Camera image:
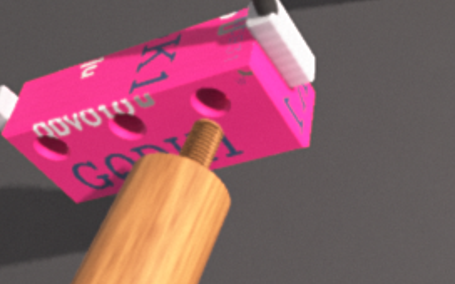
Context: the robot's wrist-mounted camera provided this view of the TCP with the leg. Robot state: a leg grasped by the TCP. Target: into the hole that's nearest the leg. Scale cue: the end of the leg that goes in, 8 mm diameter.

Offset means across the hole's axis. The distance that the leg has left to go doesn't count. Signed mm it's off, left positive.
-1 mm
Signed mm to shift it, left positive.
1 mm
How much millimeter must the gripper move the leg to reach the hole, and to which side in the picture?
1 mm to the left
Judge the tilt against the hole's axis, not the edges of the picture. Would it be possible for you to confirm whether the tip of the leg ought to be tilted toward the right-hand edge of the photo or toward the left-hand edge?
It ought to be tilted toward the left-hand edge.
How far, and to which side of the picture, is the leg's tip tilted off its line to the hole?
9° to the right
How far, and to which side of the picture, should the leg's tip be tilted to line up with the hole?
9° to the left
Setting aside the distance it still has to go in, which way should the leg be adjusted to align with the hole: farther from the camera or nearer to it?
Nearer
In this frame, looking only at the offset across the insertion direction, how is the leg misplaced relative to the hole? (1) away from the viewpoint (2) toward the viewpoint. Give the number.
1
